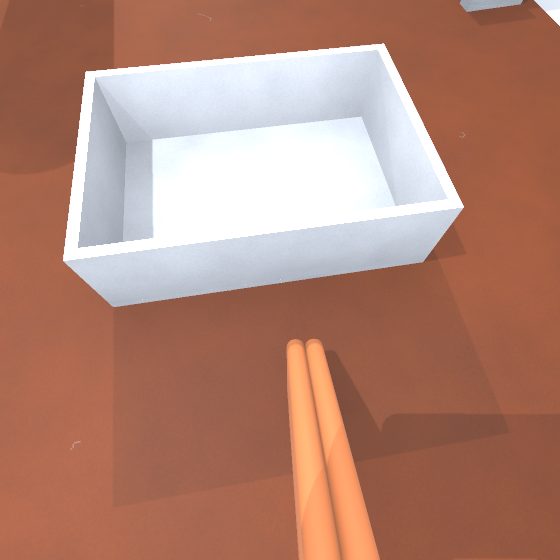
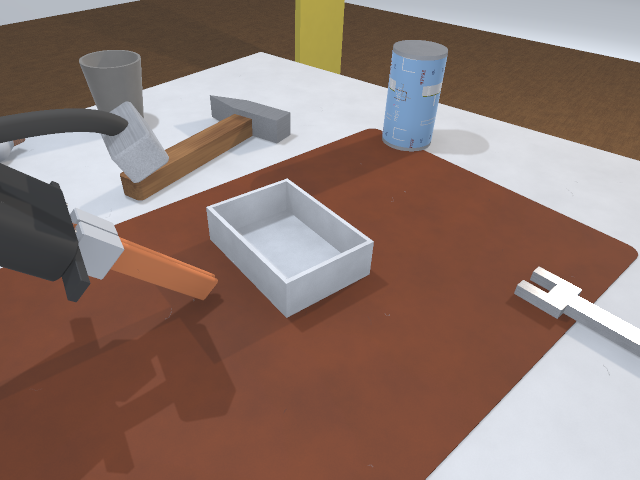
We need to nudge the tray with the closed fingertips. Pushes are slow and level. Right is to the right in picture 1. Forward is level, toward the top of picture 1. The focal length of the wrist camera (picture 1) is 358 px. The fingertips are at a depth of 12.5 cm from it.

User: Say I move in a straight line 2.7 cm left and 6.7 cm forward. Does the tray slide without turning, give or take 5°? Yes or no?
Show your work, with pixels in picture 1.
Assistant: The push goes from (304, 365) to (236, 209).
In picture 1, it goes mostly up.
The center of mass is at (256, 177). Projected to the push's height, it's at (257, 184).
The push's line passes left of the center of mass.
Pushing up, left of the center of mass, turns it clockwise.
Answer: No
